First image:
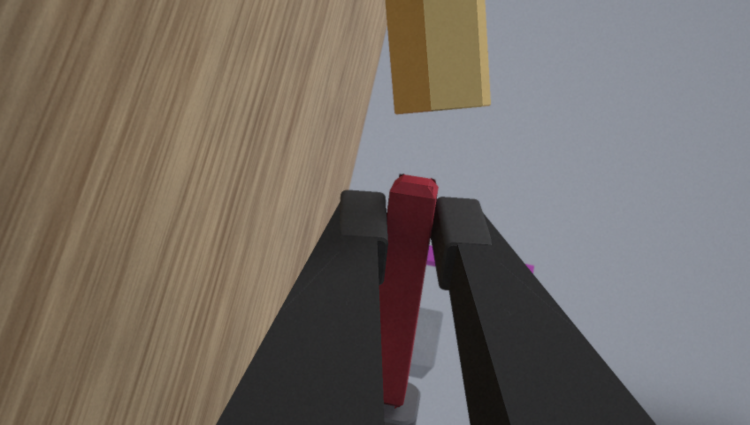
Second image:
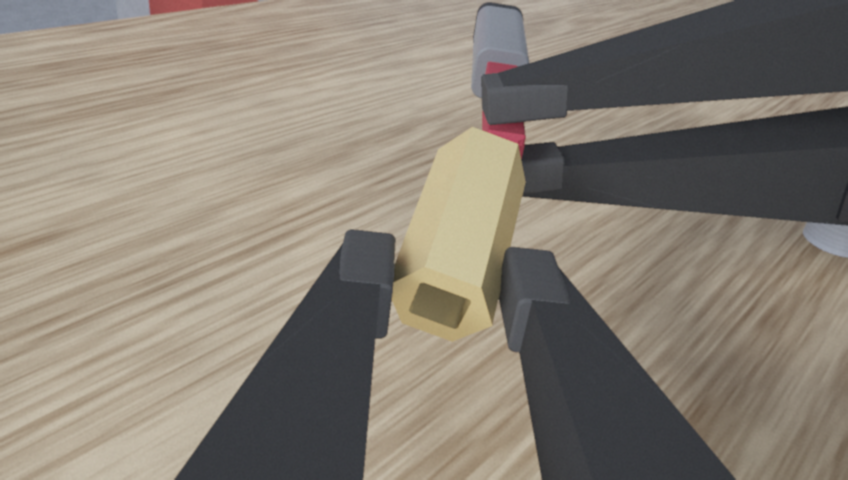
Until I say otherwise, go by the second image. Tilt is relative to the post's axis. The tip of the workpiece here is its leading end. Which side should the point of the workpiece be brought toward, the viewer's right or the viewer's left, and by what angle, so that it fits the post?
The viewer's left, 11°
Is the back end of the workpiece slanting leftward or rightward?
It slants leftward.
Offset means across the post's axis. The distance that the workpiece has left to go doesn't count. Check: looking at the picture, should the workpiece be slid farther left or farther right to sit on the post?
Farther right
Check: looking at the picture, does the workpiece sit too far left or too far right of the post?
Too far left
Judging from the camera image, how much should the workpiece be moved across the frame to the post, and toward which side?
5.0 mm toward the right
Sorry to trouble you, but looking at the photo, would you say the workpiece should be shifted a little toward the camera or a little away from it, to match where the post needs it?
away
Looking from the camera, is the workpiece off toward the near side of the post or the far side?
Near side
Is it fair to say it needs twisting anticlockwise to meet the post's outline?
Yes
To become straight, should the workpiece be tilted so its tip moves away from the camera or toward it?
It should be tilted so its tip moves away from the camera.
